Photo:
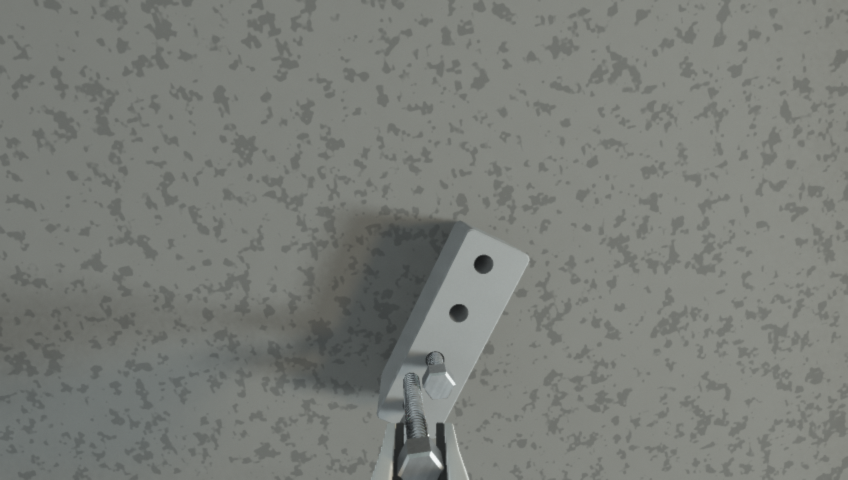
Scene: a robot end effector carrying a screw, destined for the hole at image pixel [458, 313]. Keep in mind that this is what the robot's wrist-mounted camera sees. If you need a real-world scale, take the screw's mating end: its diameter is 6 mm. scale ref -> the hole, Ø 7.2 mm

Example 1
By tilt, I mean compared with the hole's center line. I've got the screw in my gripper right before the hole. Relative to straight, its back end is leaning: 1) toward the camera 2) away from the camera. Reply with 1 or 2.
1
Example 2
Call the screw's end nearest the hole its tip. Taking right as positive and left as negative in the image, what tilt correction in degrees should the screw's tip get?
3°
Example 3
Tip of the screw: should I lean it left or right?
Right.
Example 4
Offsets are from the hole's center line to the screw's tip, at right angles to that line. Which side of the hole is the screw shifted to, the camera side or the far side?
The far side, 18.6 mm.
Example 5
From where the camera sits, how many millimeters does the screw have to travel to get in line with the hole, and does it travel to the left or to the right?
21.0 mm, to the right
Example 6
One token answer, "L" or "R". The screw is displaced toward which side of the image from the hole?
L
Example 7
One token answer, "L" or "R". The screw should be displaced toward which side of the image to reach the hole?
R
